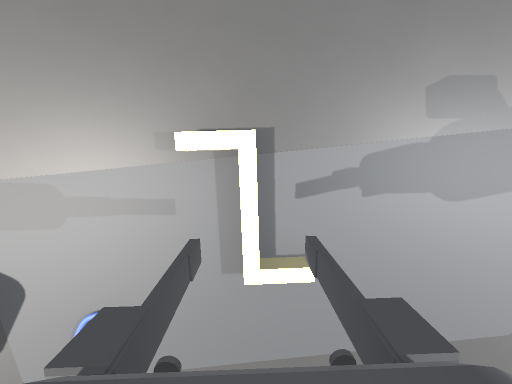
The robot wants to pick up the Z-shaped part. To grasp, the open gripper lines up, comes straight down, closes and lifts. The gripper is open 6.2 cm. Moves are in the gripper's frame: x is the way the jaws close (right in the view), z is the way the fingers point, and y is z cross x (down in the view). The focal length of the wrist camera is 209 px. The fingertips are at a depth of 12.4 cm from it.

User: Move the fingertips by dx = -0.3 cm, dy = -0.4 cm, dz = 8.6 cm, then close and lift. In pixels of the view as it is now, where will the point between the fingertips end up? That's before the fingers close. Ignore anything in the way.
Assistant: (249, 207)

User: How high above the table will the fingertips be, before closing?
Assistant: 1.2 cm

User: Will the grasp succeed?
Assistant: Yes.

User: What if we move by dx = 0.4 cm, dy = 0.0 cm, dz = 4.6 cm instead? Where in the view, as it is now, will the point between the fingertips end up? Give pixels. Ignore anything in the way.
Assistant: (257, 223)

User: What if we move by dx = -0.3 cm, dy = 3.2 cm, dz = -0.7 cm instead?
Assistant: (249, 305)

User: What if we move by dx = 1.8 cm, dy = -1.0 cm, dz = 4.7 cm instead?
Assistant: (274, 210)

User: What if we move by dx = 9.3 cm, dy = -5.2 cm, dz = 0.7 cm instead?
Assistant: (408, 156)

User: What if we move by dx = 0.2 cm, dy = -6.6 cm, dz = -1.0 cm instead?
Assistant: (254, 133)

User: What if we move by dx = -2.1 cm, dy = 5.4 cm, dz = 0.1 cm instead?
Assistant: (222, 327)

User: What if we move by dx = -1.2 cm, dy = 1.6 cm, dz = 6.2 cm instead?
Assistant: (238, 235)

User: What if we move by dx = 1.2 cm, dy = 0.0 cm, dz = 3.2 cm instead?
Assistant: (268, 229)
